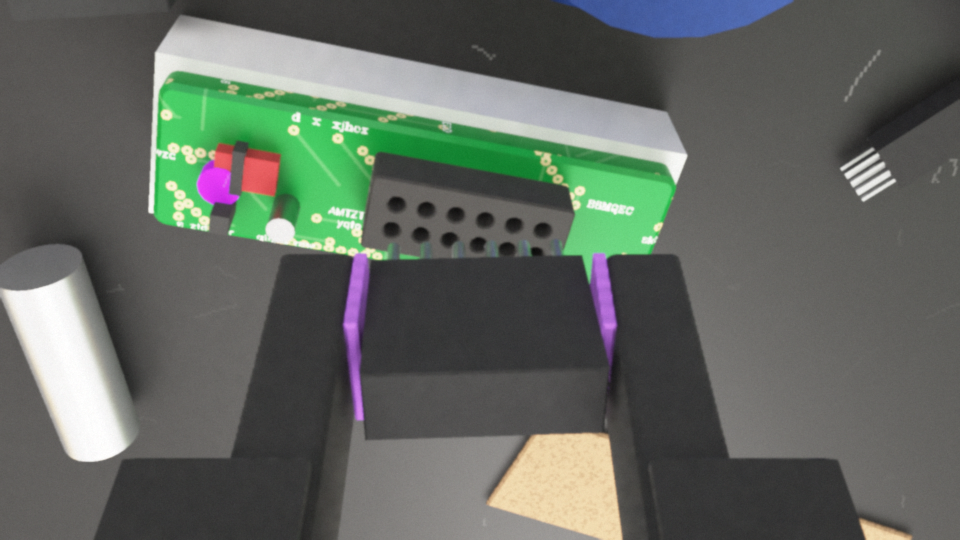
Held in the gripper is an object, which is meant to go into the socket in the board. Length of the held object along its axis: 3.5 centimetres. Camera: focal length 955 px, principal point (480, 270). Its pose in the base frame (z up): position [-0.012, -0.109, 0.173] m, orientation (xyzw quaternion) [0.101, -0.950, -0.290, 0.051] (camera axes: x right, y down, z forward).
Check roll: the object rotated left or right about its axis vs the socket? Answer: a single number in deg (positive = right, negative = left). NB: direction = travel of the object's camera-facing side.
-13

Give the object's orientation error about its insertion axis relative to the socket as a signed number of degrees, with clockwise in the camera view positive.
-13°

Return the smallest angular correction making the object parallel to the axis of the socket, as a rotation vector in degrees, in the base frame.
[-1, 0, 0]

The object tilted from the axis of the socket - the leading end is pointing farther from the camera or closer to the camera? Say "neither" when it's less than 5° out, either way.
neither

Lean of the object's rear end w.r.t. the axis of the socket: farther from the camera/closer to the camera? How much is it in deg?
1° closer

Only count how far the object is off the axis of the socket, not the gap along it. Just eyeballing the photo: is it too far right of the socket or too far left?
It's too far right.

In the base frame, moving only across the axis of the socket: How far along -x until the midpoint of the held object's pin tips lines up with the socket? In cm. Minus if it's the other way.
-0.04

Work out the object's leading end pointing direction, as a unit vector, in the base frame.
[0.00, 0.02, -1.00]

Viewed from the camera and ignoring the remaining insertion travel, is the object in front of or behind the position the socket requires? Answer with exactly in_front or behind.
in_front

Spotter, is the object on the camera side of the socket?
Yes

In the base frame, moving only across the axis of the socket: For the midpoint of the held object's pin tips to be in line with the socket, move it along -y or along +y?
+y

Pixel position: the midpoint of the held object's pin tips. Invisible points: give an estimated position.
(474, 259)

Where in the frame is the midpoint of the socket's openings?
(467, 230)

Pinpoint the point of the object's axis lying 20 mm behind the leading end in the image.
(480, 335)

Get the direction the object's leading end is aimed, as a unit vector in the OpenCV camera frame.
[-0.04, -0.55, 0.84]

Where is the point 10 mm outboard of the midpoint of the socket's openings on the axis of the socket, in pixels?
(469, 262)

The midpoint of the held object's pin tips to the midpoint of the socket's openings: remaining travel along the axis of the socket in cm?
1.26 cm

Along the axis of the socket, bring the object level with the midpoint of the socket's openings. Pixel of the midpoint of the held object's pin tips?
(472, 218)

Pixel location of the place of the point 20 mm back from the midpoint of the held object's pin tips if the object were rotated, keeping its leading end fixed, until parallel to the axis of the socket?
(479, 337)

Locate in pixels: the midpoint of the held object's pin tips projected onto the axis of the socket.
(469, 271)
